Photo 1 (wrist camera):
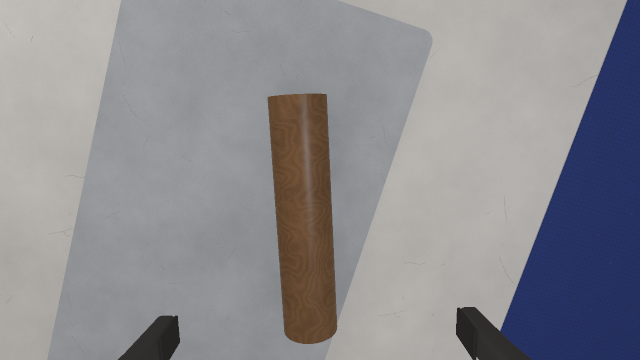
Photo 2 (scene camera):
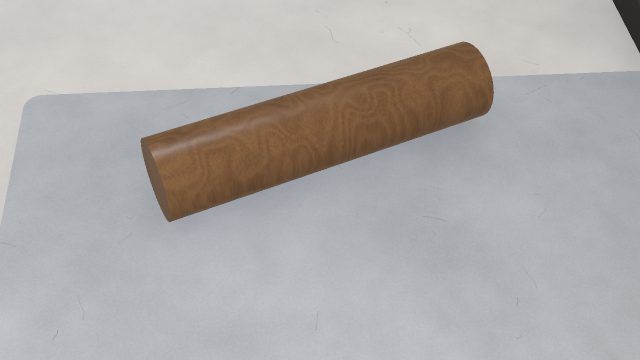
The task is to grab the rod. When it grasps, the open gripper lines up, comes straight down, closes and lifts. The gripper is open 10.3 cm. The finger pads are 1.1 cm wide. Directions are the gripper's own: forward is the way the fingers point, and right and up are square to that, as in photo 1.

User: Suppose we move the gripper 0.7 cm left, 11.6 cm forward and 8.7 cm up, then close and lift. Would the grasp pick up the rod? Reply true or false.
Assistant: true

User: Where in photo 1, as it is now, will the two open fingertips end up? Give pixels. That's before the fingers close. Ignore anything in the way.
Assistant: [222, 103] and [381, 100]

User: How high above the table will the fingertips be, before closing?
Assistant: 1.9 cm
